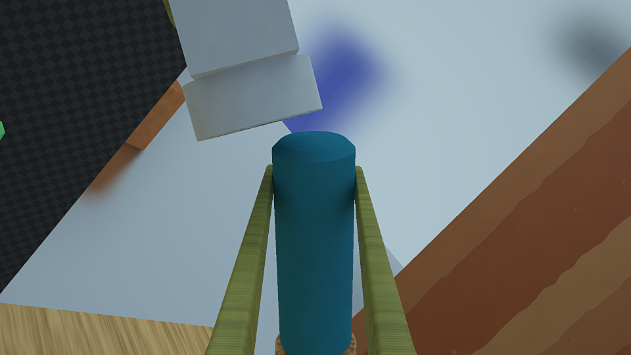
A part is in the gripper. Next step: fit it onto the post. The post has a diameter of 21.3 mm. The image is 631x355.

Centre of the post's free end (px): (313, 140)
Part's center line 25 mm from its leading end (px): (231, 17)
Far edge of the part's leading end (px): (267, 124)
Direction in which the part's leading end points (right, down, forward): [0.25, 0.96, 0.12]
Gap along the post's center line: 7 mm
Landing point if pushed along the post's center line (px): (262, 153)
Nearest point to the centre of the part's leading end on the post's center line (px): (313, 114)
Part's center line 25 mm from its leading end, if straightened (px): (254, 11)

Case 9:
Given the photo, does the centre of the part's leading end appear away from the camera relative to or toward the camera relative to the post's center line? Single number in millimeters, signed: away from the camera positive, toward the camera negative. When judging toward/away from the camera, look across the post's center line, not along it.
-9

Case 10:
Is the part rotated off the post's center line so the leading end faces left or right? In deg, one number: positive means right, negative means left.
13.1

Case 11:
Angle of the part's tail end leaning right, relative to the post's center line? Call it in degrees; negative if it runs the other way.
-13.1

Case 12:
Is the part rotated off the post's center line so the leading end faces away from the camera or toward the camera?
Toward

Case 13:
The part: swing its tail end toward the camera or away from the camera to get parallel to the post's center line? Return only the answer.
Toward
